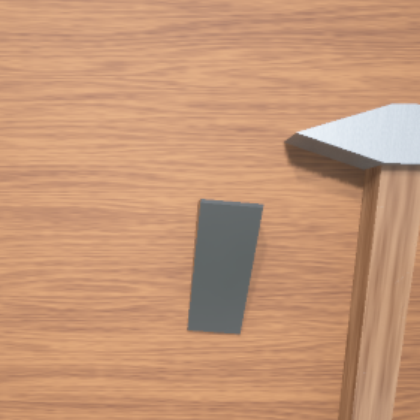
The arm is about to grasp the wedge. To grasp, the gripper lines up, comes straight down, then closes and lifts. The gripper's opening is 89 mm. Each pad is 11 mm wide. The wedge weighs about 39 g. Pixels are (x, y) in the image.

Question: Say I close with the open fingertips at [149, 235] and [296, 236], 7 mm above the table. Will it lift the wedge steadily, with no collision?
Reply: Yes
